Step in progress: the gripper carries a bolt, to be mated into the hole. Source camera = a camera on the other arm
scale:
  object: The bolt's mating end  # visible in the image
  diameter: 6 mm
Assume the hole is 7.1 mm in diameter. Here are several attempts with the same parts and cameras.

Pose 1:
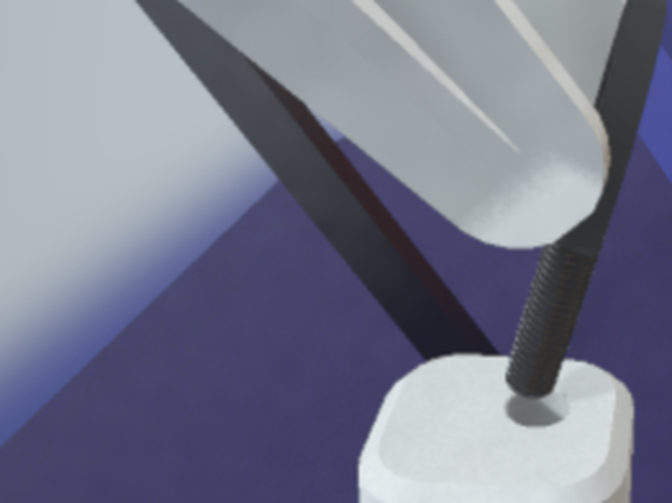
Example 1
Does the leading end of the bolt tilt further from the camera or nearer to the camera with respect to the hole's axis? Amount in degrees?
9 degrees further
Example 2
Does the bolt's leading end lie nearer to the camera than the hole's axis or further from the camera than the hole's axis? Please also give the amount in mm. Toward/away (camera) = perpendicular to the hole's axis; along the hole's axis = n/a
1 mm further
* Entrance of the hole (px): (538, 406)
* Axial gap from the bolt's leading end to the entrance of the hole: 3 mm

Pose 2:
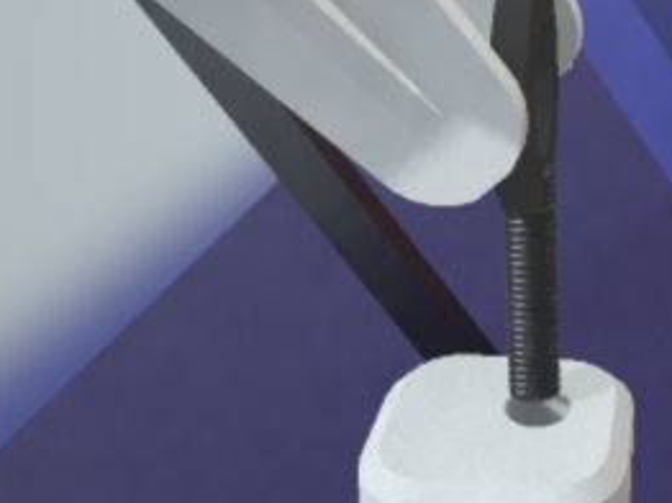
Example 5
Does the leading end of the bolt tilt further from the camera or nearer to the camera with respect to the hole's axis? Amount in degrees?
7 degrees nearer
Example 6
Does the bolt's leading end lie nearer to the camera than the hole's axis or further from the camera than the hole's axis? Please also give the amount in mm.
1 mm further
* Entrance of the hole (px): (538, 406)
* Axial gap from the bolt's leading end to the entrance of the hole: 1 mm

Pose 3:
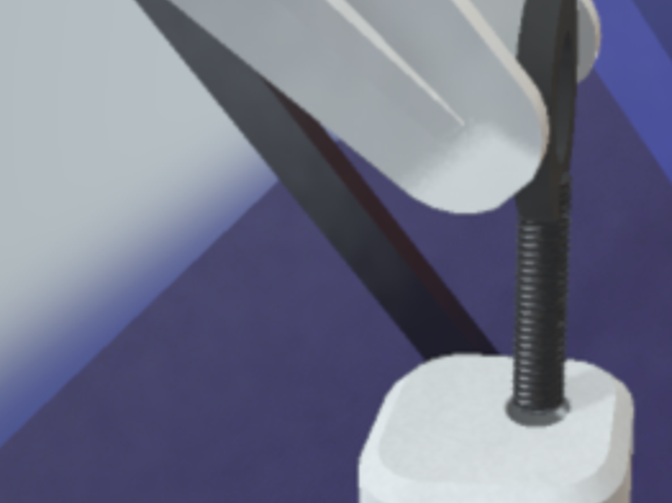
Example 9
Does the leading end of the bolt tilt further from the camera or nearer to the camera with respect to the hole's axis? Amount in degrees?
9 degrees nearer
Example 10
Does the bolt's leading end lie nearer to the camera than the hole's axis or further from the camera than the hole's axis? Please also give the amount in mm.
0 mm
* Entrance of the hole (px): (538, 406)
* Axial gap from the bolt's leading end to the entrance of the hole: 1 mm

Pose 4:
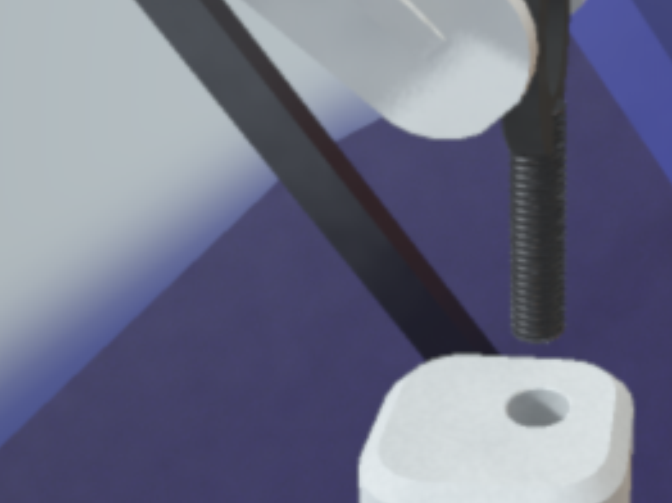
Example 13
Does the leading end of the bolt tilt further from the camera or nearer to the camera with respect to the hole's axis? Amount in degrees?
0 degrees
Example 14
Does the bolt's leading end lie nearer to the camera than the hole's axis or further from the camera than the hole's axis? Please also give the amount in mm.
0 mm
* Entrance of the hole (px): (538, 406)
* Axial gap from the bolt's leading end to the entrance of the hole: 10 mm

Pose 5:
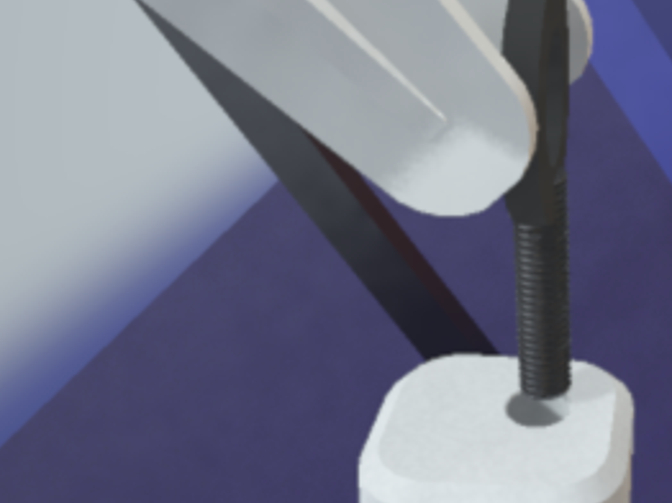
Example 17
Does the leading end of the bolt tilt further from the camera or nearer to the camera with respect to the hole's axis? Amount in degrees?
0 degrees
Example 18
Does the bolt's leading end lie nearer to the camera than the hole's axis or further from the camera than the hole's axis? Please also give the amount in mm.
1 mm further
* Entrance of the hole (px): (538, 406)
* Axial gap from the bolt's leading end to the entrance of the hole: 2 mm

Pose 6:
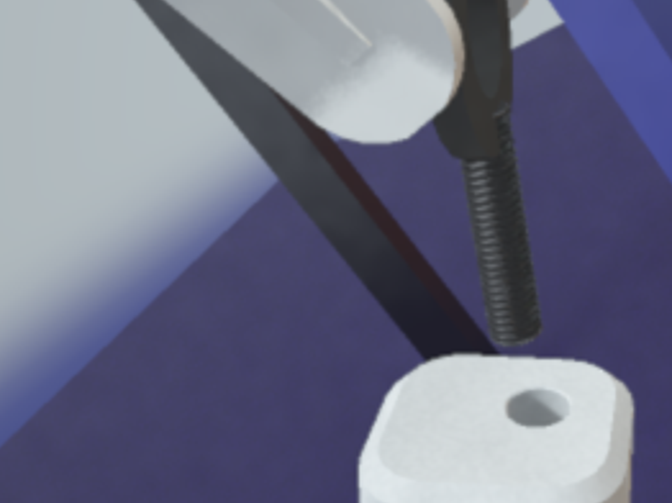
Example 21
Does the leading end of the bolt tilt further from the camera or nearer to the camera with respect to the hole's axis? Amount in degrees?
2 degrees nearer
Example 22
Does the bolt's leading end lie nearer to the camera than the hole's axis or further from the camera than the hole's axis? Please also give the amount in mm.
1 mm further
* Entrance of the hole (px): (538, 406)
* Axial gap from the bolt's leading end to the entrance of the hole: 9 mm

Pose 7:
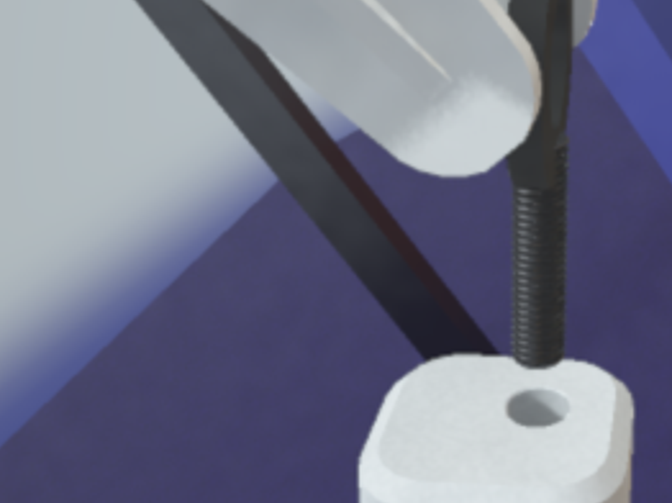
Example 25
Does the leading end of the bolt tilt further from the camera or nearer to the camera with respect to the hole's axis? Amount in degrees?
0 degrees
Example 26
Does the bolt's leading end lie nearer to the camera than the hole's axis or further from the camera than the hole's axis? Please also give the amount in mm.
1 mm further
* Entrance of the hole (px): (538, 406)
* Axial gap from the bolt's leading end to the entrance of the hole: 6 mm

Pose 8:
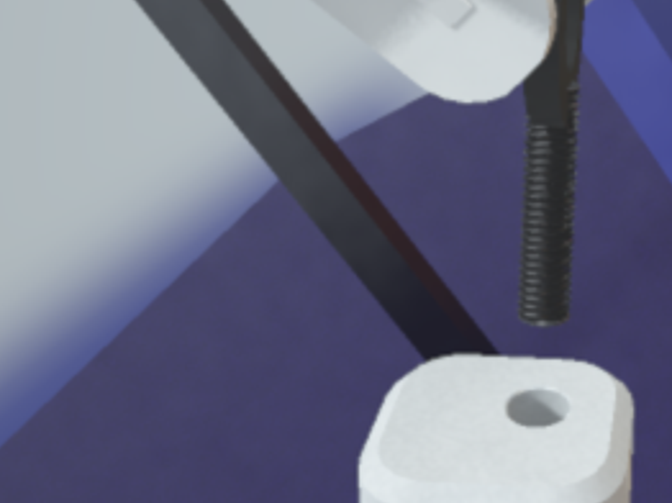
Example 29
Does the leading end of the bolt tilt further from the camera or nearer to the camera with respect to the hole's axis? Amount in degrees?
10 degrees nearer
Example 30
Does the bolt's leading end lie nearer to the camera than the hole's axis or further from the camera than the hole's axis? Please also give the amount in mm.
3 mm further
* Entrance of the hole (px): (538, 406)
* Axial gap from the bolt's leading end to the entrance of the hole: 10 mm
